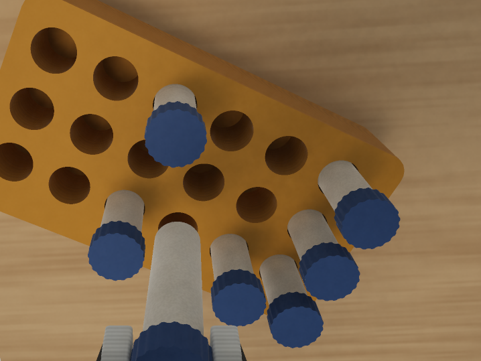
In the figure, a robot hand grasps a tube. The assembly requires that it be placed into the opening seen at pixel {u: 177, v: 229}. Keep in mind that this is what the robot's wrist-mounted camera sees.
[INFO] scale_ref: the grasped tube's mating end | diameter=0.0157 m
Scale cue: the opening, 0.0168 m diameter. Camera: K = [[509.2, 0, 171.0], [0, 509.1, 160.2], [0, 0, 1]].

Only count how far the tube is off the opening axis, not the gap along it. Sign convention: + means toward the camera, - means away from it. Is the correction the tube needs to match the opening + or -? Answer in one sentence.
The correction is -.
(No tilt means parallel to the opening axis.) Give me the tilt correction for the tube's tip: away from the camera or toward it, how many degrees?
Toward the camera, 3°
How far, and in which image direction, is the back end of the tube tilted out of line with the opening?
2° to the left
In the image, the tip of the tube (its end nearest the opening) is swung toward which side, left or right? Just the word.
right
